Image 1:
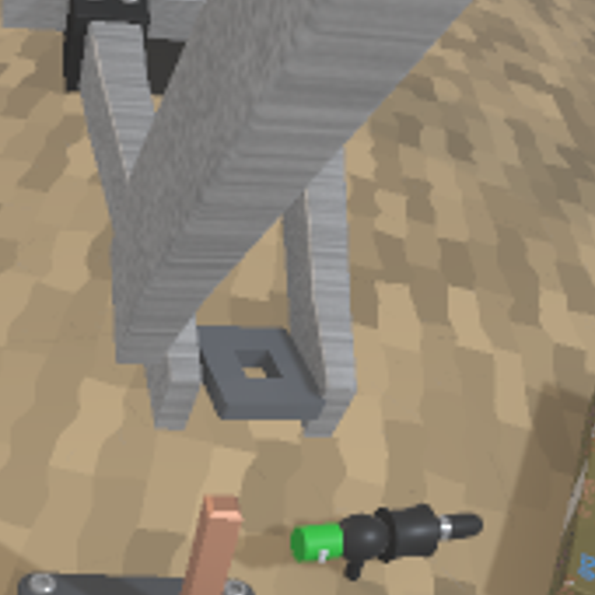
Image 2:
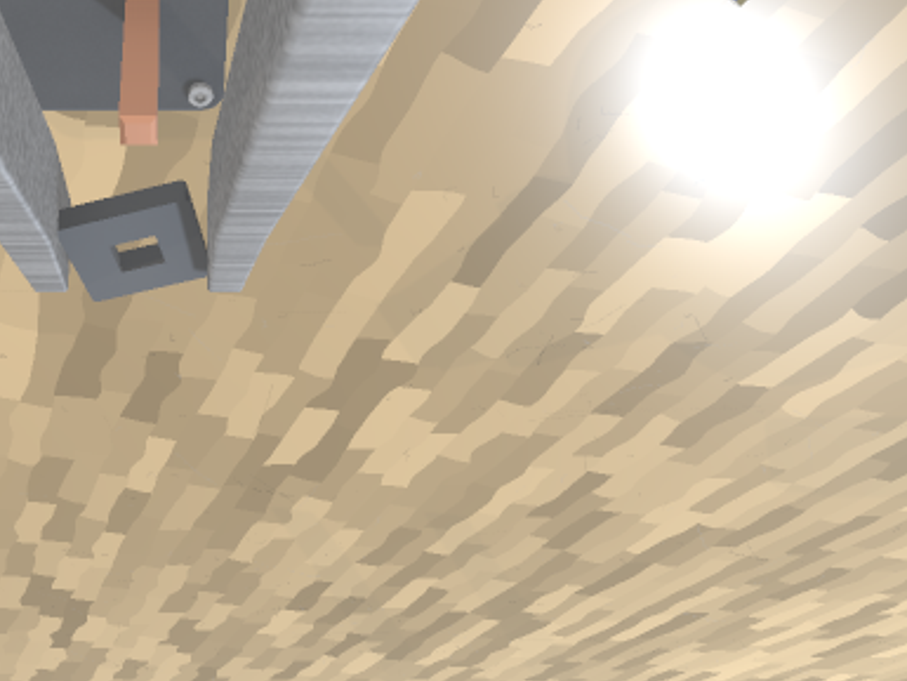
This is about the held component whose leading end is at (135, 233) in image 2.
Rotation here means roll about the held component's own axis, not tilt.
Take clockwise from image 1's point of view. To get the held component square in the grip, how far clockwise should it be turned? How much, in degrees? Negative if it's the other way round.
12
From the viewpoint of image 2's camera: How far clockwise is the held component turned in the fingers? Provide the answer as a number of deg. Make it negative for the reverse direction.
-12
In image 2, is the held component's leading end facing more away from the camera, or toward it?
Away
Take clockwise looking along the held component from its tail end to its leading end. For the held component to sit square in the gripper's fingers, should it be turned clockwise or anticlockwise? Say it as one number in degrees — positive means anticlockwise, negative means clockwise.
-12
